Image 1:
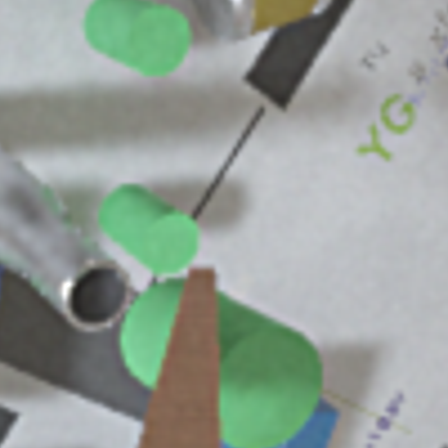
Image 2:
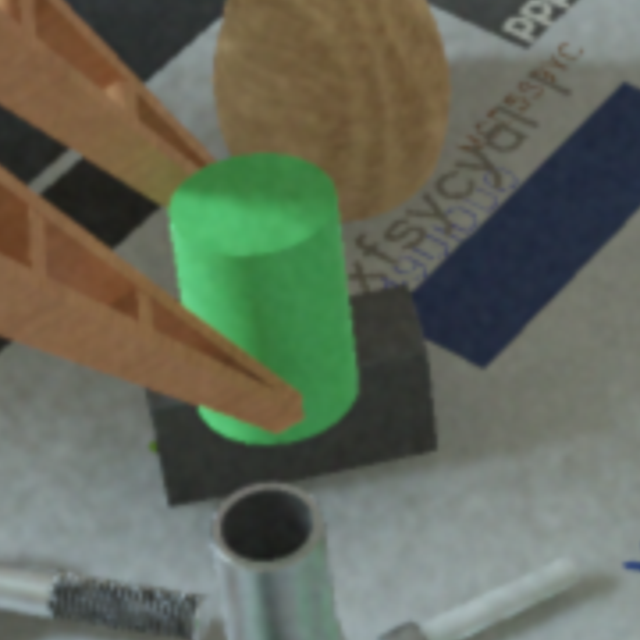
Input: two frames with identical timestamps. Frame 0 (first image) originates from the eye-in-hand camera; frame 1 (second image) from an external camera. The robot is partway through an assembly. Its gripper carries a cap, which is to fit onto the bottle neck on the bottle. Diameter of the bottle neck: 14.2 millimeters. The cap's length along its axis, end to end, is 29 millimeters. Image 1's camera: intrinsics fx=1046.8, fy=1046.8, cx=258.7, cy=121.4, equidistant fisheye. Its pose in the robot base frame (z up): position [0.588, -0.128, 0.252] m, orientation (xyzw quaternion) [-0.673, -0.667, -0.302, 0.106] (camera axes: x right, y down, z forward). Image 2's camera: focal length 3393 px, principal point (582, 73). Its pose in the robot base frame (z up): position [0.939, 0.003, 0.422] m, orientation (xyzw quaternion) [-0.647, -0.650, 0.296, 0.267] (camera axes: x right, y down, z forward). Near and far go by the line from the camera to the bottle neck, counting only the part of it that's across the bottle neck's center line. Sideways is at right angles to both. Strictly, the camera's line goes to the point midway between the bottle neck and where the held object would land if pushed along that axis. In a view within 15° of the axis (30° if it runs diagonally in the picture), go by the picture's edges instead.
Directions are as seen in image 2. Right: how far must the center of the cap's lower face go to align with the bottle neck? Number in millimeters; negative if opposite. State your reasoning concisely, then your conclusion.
Leading end at (277, 391), bottle neck at (266, 525)
Gap along the axis ≈ 22.0 mm
Pushed straight on, it lands at (295, 509)
Its miss has a component of 30.2 px right
Scale that way ≈ 8.08 px/mm
Offset = 30.2 / 8.08 = 3.7 mm
Answer: -3.7

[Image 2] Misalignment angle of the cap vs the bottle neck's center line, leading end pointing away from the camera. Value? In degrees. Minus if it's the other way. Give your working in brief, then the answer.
If it were straight, the cap would be seen about 42° from end-on
It's seen about 50° from end-on
Its tail end leans 50 - 42 = 8° away from the camera, so its leading end points towards the camera
Answer: -8

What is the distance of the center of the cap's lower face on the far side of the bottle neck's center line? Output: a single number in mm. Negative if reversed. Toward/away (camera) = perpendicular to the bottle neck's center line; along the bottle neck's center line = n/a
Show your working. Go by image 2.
Image 2: leading end at (277, 391), bottle neck at (266, 525)
Image 1: leading end at (173, 331), bottle neck at (98, 296)
Let g be the gap along the axis, d the offset away from image 2's camera, and s the offset to the right in image 2
s ≈ 3.7 mm
In image 2 it looks 15.5 mm out along the axis: 0.64 g + 0.77 d - 0.01 s = 15.5
In image 1 it looks 13.1 mm out along the axis: 0.58 g - 0.7 d + 0.42 s = 13.1
Solving: g = 22.1 mm, d = 1.8 mm
Answer: 1.8

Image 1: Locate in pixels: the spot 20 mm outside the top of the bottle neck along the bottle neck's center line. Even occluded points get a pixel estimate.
(149, 343)

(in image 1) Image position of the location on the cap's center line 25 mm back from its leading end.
(254, 381)

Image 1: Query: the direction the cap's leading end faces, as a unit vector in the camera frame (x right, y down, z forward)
[-0.54, -0.13, 0.83]

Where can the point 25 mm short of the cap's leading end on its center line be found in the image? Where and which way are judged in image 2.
(256, 228)

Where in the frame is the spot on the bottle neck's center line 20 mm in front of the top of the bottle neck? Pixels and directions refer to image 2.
(250, 418)

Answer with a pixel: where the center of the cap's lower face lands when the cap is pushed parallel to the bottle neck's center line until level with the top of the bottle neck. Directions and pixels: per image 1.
(115, 281)

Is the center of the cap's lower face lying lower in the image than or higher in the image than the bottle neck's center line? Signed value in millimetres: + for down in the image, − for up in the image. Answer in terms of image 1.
-4.1

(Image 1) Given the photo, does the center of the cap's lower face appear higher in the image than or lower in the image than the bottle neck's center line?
higher

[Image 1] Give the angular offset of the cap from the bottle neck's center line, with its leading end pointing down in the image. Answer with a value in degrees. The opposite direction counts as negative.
5

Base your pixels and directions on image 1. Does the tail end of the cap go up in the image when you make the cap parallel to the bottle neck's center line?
no
